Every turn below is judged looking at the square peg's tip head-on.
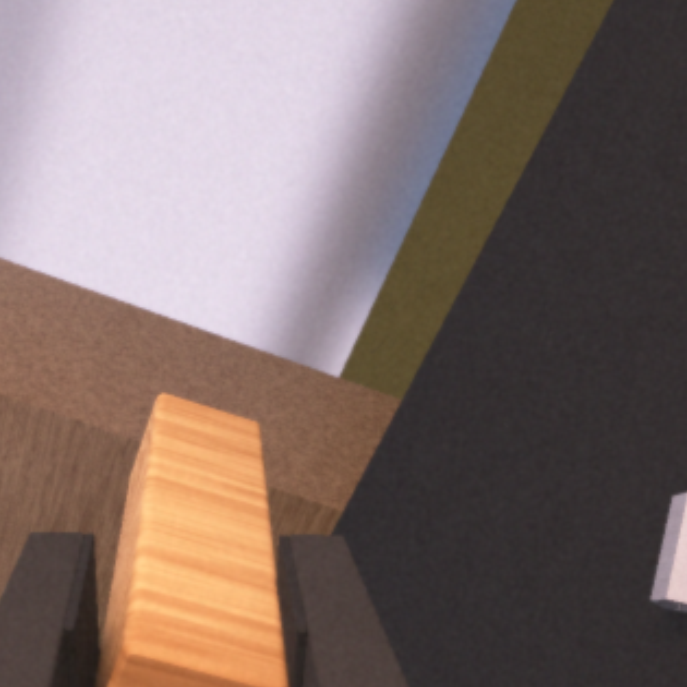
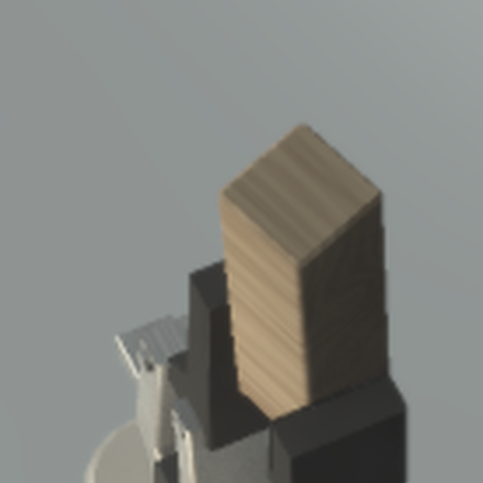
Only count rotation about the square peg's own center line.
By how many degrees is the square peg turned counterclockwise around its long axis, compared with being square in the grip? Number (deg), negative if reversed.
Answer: 18
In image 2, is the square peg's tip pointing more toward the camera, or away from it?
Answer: toward
